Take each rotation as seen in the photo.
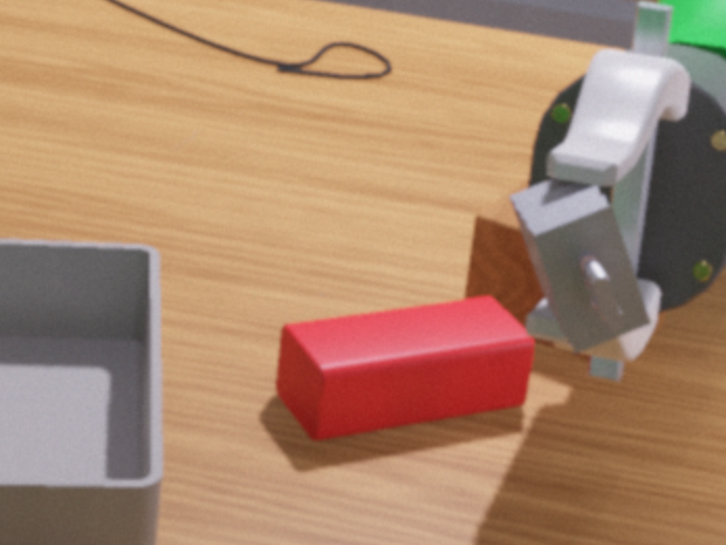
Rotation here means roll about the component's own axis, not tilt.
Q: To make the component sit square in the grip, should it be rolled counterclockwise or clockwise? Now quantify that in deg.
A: 27 degrees clockwise
